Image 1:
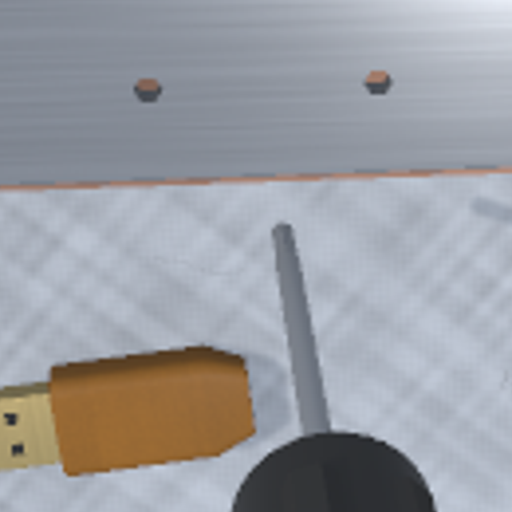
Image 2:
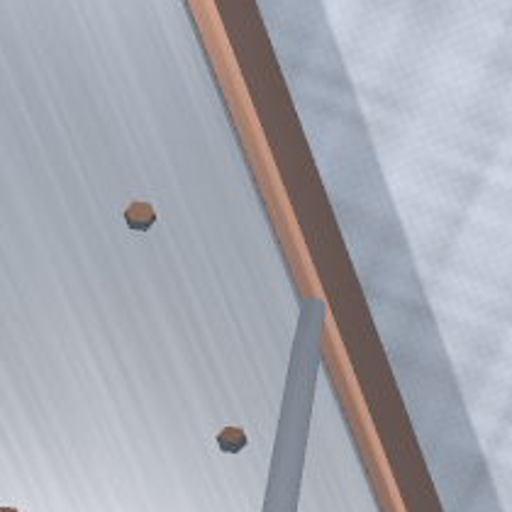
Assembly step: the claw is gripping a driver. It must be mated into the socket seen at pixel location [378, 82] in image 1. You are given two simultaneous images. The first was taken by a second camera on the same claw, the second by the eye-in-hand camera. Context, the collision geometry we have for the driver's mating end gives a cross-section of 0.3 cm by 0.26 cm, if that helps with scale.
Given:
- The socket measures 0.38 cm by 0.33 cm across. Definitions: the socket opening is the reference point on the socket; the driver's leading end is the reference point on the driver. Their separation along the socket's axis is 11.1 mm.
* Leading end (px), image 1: (282, 232)
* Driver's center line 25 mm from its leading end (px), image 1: (296, 315)
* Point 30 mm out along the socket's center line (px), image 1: (406, 198)
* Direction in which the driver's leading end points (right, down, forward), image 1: [-0.10, -0.40, 0.91]
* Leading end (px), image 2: (313, 307)
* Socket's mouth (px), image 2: (140, 216)
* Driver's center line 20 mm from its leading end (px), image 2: (300, 386)
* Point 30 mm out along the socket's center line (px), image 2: (137, 310)
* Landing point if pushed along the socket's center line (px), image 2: (306, 273)
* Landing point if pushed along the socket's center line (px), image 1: (277, 189)
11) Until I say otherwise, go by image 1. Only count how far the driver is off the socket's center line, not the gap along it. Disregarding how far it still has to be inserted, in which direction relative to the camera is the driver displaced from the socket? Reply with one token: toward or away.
away
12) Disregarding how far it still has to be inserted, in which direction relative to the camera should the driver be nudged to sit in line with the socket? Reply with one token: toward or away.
toward
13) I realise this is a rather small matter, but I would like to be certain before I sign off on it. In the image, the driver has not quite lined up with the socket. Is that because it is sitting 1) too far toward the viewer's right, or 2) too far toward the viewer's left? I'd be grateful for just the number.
2
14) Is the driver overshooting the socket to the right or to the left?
left
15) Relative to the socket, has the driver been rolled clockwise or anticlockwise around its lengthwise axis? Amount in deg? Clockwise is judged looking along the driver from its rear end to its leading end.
22° clockwise
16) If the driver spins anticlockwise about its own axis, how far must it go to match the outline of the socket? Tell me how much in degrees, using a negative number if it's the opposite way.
22
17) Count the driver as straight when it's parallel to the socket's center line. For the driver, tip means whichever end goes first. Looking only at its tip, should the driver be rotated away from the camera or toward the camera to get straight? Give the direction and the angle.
Toward the camera, 8°
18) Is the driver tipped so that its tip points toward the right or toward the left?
Its tip points toward the left.
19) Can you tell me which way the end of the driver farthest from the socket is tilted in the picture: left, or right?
Right
